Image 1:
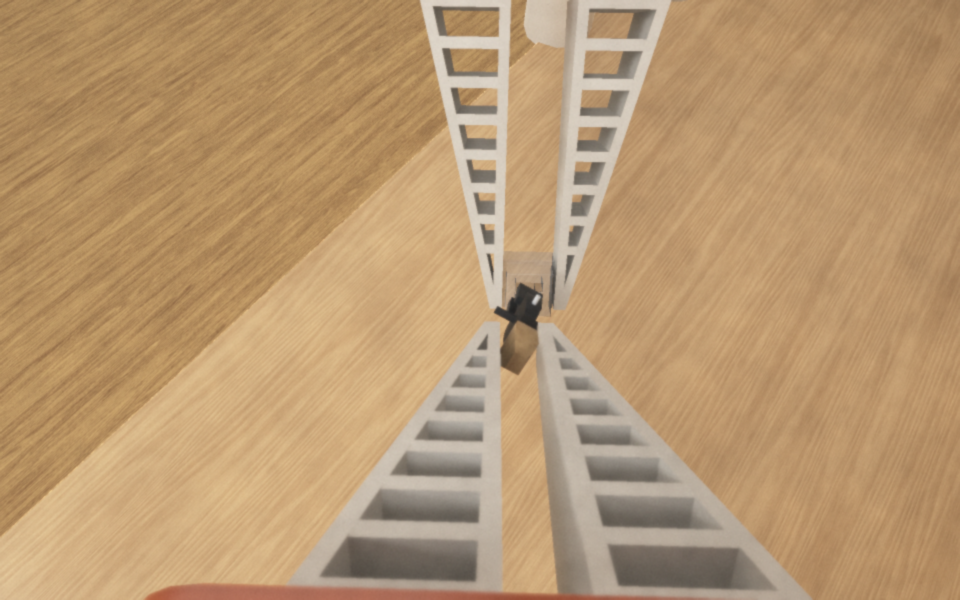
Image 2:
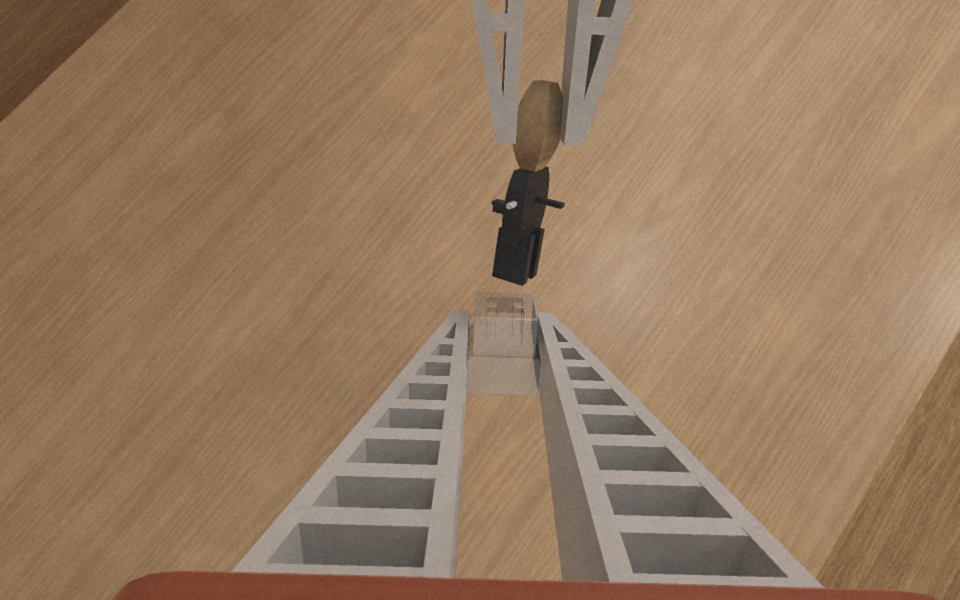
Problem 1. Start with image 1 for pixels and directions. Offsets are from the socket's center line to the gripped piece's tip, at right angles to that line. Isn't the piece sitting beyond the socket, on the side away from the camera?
No
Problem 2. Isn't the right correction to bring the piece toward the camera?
No
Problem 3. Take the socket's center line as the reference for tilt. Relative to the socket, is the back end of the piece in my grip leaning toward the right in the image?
No
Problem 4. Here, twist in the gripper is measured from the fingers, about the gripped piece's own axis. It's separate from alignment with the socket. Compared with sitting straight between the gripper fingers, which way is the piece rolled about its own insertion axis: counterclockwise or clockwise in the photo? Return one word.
clockwise
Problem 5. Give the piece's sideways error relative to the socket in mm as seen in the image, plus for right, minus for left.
-1.5 mm
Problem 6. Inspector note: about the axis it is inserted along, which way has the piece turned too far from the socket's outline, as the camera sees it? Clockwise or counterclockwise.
clockwise
